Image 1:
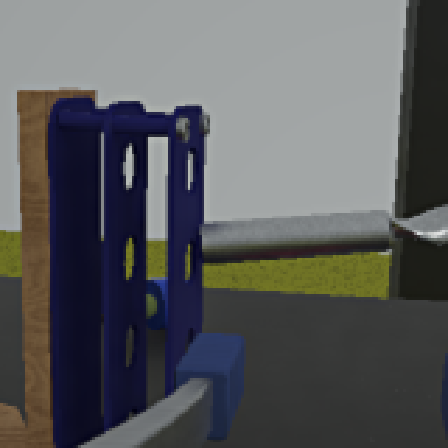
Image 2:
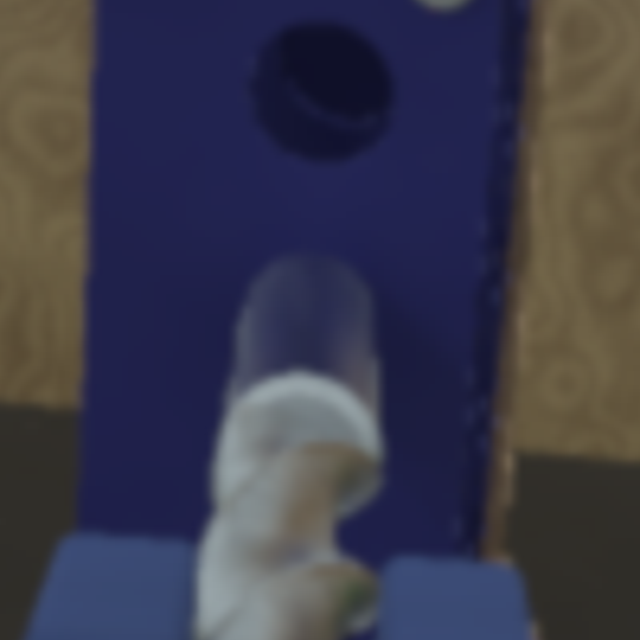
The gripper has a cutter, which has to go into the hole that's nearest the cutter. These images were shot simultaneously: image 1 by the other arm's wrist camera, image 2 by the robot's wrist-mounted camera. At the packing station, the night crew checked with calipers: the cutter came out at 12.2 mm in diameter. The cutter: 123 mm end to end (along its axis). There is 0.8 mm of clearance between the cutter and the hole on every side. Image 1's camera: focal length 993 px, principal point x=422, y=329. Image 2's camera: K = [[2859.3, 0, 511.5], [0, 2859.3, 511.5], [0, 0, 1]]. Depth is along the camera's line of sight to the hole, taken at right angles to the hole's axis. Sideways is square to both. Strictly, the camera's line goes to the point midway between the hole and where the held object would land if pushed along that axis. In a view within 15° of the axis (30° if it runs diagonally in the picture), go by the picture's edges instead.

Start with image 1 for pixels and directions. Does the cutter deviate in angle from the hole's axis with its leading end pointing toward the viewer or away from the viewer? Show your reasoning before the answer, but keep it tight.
If it were straight, the cutter would be seen about 78° from end-on
It's seen about 85° from end-on
Its back end leans 85 - 78 = 7° away from the viewer, so its leading end points toward the viewer
=> Toward

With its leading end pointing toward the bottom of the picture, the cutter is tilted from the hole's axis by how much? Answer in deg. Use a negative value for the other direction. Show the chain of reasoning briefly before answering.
Leading end at x=199, y=244
50 mm back along its center line: x=372, y=231
If it were straight, that would be at x=373, y=256
The difference has a component of 25.8 px toward the top of the picture
At about 3.46 px/mm, that's 25.8 / 3.46 = 7.5 mm
Its back end leans asin(7.5 / 50) = 9° that way, so its leading end points toward the bottom of the picture
=> +9
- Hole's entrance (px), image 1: x=191, y=263
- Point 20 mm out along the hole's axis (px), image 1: x=261, y=268
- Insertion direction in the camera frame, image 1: [-1.00, -0.07, -0.02]
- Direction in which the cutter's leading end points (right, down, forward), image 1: [-0.99, 0.09, -0.13]
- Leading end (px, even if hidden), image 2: x=309, y=315
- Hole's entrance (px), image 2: x=304, y=362
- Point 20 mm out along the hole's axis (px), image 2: x=265, y=433
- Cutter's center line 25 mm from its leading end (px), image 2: x=305, y=371
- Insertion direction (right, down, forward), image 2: [0.11, -0.36, 0.93]
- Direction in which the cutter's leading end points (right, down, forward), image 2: [-0.05, -0.26, 0.96]
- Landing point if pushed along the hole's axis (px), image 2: x=313, y=308
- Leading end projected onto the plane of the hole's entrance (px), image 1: x=192, y=243
